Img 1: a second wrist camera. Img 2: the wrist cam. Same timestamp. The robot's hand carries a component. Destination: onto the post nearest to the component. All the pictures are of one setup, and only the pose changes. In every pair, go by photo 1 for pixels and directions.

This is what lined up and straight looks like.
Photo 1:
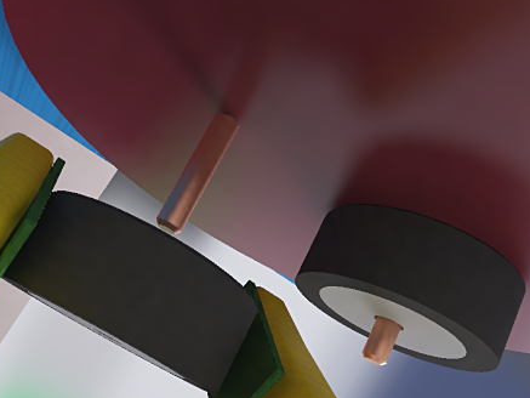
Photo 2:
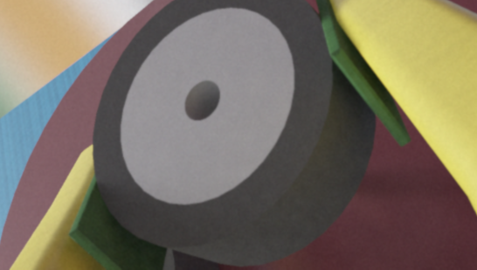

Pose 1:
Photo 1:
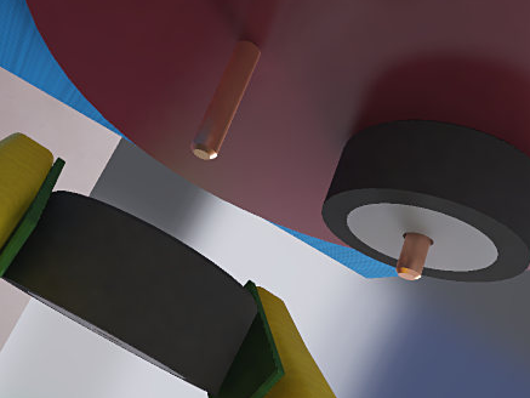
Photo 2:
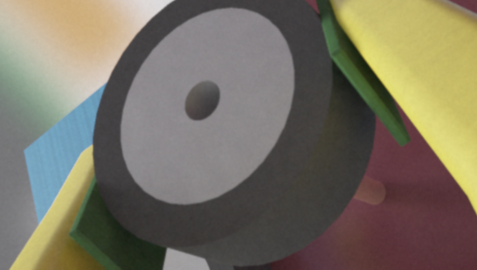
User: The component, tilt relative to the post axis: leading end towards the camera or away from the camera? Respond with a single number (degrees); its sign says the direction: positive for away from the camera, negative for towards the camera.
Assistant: -2
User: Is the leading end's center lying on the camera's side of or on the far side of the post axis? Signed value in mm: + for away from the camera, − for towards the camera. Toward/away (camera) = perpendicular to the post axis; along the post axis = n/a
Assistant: 3
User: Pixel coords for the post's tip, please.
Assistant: [201, 154]
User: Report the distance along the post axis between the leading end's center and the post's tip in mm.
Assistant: 22 mm

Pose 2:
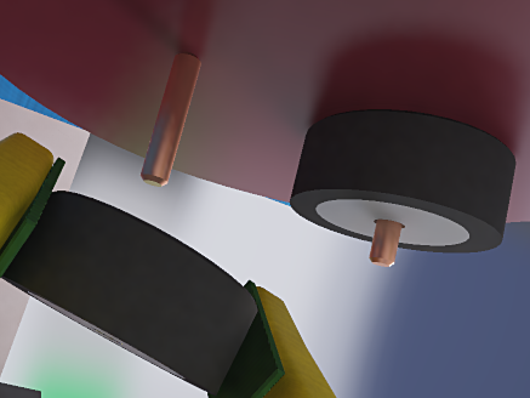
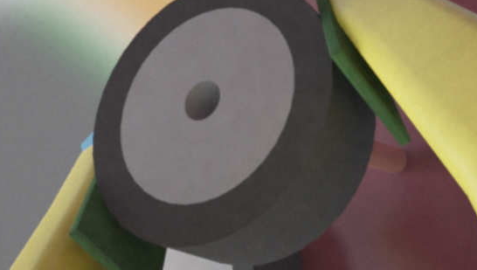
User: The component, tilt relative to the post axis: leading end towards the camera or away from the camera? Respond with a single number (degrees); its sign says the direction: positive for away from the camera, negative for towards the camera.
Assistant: 4
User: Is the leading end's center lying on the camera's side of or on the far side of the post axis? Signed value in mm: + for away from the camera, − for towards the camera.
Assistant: 2
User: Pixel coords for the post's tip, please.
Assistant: [152, 183]
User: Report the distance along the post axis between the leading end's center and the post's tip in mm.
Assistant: 13 mm

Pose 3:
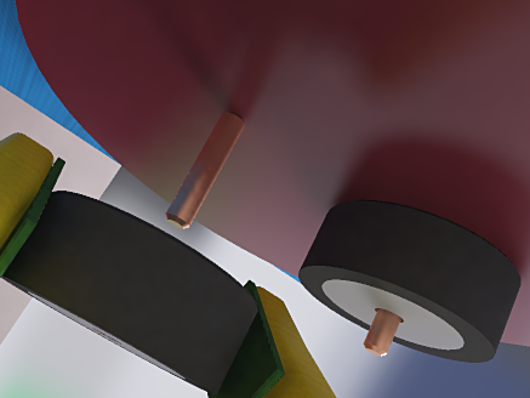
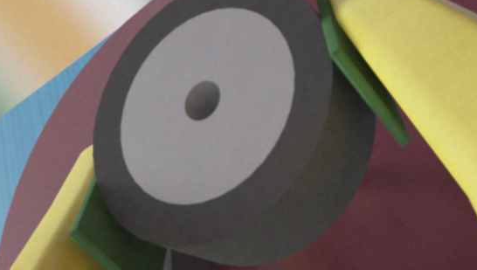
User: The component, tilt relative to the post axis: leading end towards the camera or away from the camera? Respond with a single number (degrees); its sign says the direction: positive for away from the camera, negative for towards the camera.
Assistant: 0
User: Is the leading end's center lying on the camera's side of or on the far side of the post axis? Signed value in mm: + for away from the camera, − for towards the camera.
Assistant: -4
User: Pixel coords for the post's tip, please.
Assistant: [175, 224]
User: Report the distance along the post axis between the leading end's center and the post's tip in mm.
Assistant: 8 mm
